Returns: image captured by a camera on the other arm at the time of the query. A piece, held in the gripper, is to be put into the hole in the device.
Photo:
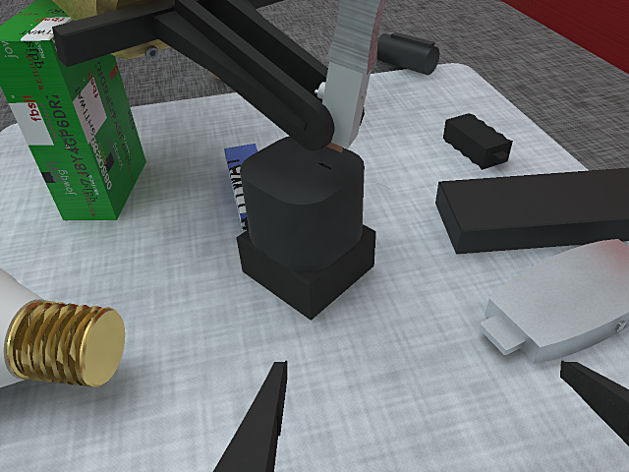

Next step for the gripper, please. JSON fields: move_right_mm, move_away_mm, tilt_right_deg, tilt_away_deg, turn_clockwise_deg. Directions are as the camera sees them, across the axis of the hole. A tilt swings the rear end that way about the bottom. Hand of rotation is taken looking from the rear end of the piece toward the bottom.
{"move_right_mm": -3.3, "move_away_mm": 7.5, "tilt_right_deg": -9, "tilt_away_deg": 7, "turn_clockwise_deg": 18}

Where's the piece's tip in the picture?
(334, 149)

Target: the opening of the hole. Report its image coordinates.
(325, 166)

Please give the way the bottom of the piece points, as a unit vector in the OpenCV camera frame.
[-0.12, 0.66, 0.74]

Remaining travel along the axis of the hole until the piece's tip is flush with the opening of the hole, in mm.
12 mm

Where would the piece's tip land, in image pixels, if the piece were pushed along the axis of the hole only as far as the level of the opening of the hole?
(334, 177)
